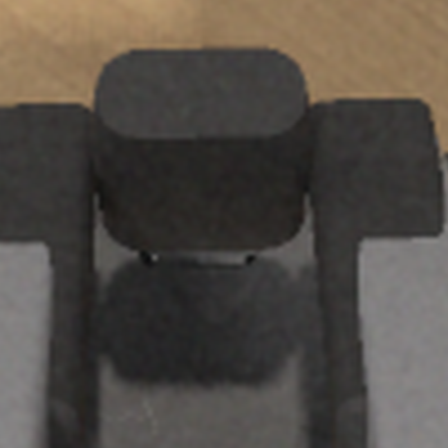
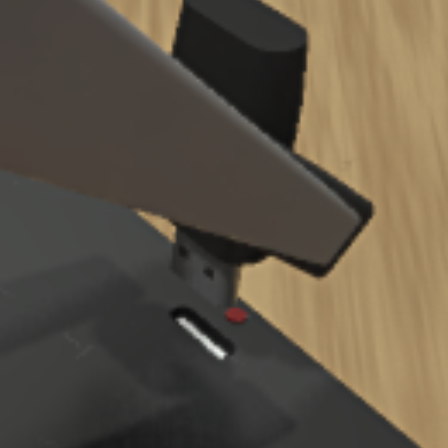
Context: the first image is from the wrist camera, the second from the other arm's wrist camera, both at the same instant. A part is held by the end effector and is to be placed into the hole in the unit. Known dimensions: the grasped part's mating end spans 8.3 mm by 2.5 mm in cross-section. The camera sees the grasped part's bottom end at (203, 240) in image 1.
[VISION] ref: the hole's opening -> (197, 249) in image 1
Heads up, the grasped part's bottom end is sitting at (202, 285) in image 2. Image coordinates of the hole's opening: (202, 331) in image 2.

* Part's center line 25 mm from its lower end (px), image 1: (201, 116)
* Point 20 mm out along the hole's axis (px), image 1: (200, 156)
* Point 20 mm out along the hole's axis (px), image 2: (232, 166)
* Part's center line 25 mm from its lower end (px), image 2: (238, 59)
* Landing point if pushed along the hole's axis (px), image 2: (193, 338)
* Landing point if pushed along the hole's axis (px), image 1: (202, 268)

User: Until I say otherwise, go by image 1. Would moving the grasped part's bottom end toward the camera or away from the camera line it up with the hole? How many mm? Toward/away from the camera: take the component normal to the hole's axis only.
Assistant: Away, 1.4 mm

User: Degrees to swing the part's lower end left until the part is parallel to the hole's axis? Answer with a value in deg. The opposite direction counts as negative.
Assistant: +1
